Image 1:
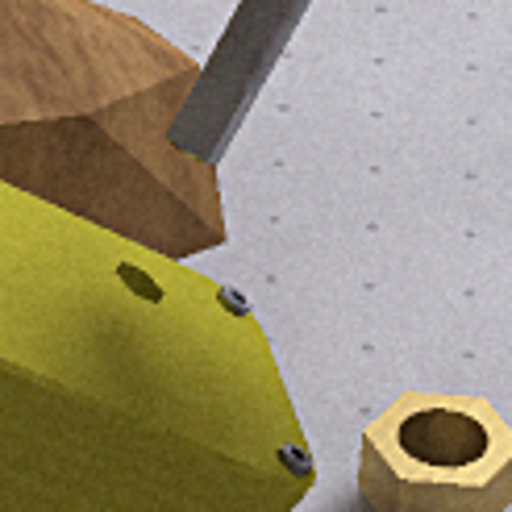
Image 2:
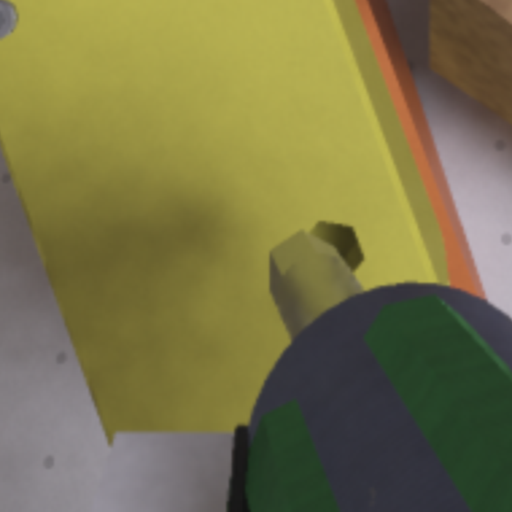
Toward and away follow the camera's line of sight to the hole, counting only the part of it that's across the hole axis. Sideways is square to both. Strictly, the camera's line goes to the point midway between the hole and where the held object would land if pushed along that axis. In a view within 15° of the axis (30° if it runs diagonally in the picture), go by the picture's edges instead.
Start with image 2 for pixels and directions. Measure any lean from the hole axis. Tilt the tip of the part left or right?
Right
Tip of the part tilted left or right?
Left
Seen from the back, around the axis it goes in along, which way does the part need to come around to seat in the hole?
Counterclockwise
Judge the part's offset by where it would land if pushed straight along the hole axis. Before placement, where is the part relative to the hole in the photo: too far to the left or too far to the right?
It's too far to the left.
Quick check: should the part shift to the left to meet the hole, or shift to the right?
It should shift to the right.
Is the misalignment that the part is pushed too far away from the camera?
No
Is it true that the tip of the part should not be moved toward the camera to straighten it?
No
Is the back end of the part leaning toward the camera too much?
Yes
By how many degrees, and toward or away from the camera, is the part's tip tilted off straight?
9 degrees, away from the camera.
